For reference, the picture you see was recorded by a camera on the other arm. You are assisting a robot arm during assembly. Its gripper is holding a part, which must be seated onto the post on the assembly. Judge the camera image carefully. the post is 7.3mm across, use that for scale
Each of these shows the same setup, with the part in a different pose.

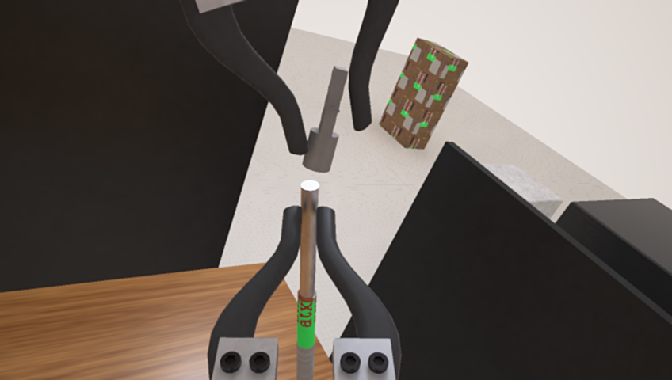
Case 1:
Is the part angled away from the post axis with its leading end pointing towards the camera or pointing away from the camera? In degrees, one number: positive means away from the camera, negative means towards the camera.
-13
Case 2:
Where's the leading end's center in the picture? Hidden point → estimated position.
(315, 167)

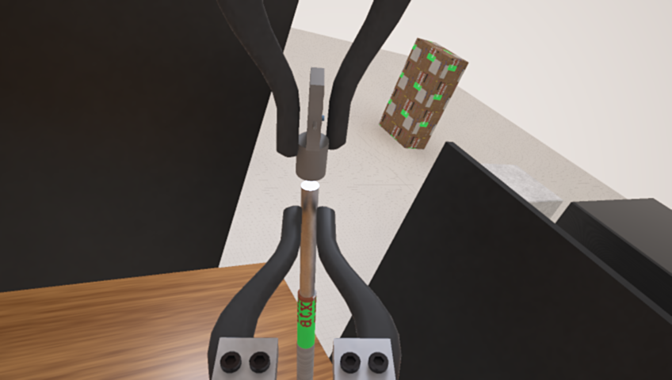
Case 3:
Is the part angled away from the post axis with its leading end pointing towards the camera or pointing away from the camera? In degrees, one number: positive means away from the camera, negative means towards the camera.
+8
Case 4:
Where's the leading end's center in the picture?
(310, 172)

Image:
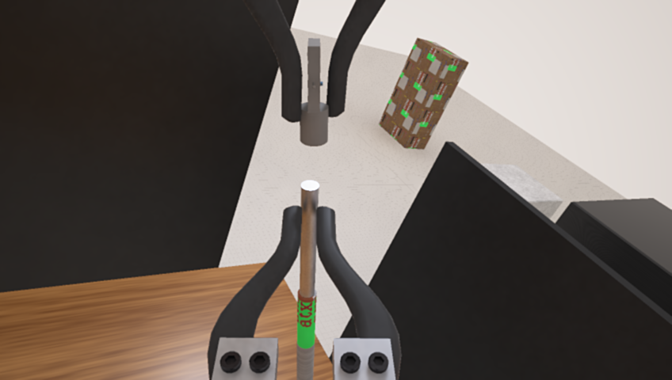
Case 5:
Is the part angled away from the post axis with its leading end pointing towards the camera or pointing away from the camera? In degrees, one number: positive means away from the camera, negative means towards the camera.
-1
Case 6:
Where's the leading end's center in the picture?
(313, 140)

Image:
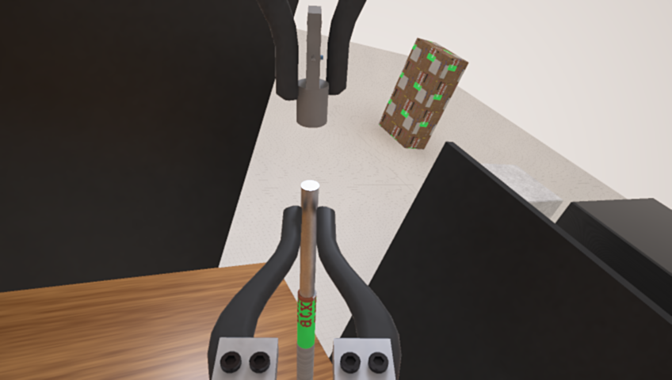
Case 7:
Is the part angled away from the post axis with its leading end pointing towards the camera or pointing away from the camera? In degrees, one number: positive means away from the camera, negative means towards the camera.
0
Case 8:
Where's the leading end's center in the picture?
(311, 121)

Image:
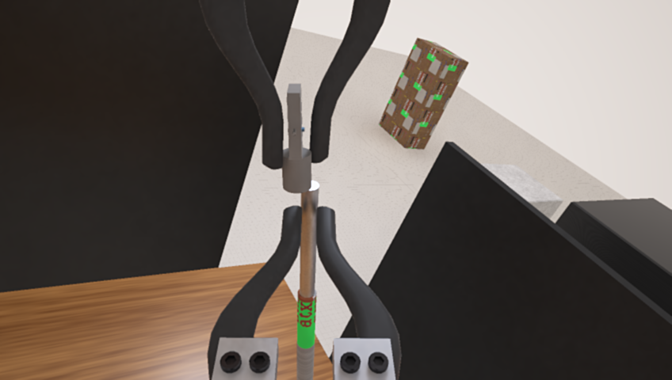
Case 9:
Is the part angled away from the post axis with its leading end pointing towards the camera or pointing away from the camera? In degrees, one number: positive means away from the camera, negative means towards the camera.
-5
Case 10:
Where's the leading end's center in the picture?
(297, 187)

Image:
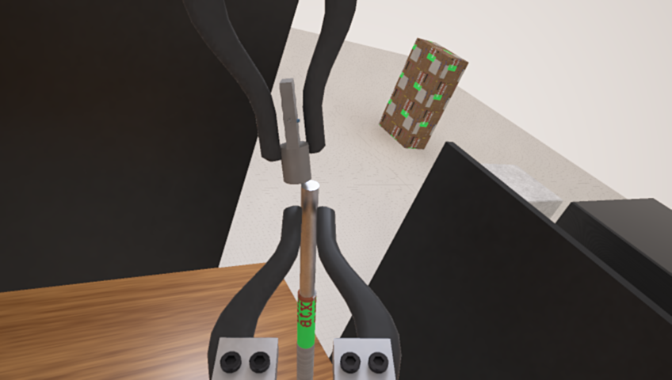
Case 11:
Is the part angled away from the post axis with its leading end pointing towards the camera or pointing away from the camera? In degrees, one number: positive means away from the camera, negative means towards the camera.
-12
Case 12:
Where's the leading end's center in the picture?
(297, 179)
